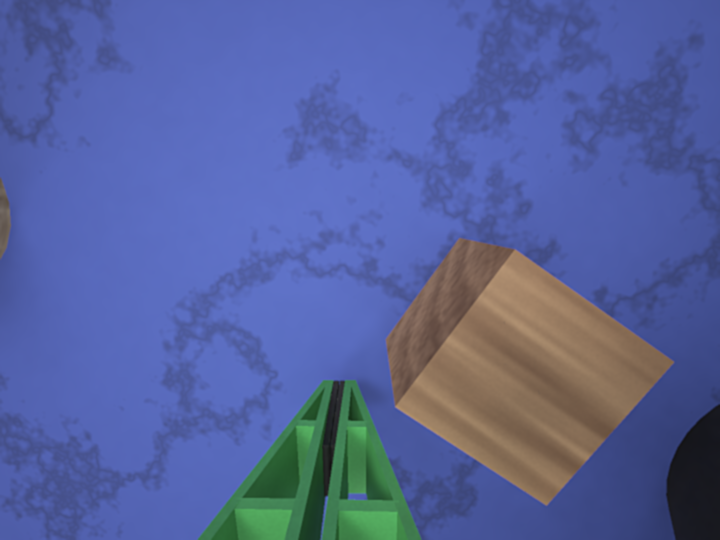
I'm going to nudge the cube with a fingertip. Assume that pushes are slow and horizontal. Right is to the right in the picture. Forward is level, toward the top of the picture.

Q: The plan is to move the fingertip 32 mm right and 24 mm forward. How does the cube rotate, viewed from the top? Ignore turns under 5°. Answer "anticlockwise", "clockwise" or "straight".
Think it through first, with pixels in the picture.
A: The push goes from [340, 400] to [433, 334].
In the picture, it goes mostly right.
The center of mass is at [495, 347]. Projected to the push's height, it's at [477, 330].
The push's line passes above the center of mass.
Pushing right, above the center of mass, turns it clockwise.
Answer: clockwise
